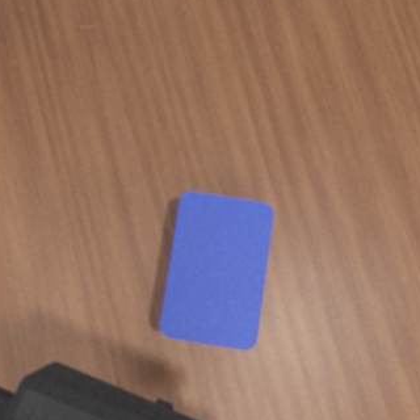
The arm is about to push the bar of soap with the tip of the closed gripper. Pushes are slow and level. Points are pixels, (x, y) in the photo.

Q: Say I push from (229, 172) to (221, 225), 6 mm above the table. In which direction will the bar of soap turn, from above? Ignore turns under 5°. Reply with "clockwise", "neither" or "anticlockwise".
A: neither
